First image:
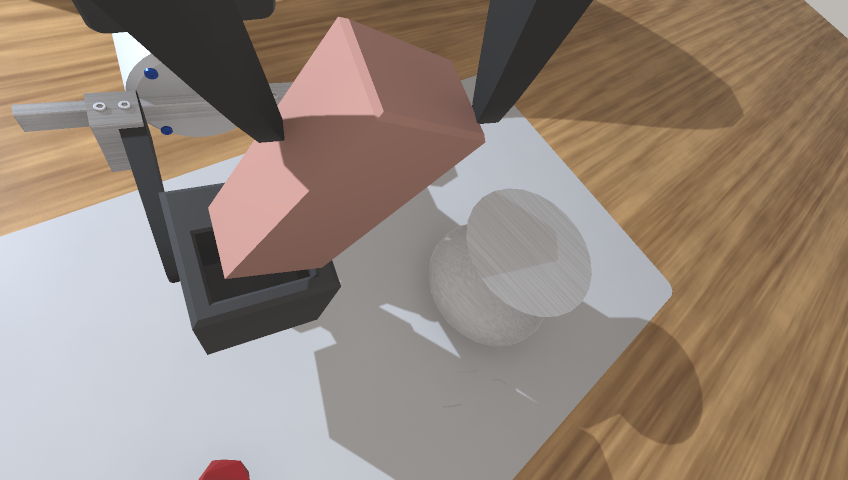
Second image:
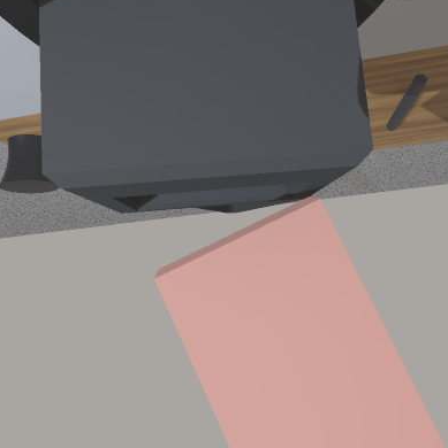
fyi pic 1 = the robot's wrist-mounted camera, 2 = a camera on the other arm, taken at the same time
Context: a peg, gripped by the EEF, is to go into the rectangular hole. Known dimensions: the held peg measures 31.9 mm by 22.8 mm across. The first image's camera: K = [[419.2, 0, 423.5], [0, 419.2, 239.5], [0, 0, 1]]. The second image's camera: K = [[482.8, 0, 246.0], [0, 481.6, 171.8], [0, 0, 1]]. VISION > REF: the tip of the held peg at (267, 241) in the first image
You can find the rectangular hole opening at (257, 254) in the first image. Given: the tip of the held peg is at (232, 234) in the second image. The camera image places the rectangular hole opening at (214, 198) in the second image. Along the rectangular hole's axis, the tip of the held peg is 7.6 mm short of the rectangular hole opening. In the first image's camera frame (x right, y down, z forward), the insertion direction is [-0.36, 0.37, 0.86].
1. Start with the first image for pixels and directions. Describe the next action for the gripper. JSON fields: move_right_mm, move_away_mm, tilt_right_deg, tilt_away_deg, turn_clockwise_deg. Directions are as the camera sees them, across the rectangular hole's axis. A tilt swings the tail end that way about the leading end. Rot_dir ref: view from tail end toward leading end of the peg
{"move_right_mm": -2.6, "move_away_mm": -1.9, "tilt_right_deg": -20, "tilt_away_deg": -7, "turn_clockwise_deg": -2}

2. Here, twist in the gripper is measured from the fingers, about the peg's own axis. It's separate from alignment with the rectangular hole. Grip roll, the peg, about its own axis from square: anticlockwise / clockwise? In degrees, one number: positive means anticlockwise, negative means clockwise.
17
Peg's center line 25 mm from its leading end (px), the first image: (303, 204)
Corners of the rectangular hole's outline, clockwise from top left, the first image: (193, 232), (296, 212), (316, 274), (212, 302)
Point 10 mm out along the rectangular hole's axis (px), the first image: (258, 243)
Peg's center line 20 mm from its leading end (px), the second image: (277, 329)
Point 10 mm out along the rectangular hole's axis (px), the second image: (217, 248)
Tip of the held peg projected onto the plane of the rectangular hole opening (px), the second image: (229, 196)
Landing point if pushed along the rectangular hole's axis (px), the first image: (266, 249)

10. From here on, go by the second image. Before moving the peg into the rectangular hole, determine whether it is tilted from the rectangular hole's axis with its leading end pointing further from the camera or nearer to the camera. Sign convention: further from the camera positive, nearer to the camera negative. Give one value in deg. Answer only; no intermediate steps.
-1
